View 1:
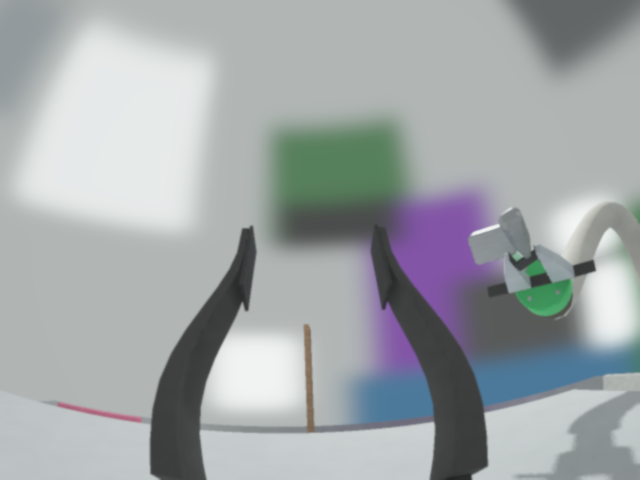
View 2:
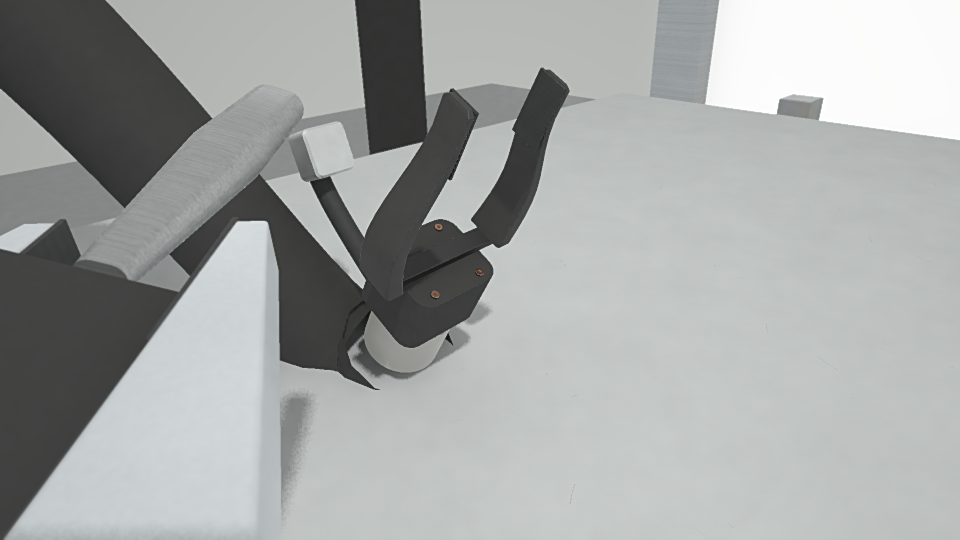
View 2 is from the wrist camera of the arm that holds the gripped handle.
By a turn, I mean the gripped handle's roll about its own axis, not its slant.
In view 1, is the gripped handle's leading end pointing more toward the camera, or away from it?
toward

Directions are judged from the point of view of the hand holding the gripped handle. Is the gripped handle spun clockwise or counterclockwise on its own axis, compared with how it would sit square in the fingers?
clockwise

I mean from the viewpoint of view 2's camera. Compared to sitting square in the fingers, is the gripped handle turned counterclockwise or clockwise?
clockwise

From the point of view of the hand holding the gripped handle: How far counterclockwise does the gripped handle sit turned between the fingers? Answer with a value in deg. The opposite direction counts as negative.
-20

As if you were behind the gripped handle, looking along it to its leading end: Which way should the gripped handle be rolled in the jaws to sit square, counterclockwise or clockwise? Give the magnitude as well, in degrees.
counterclockwise, 20 degrees
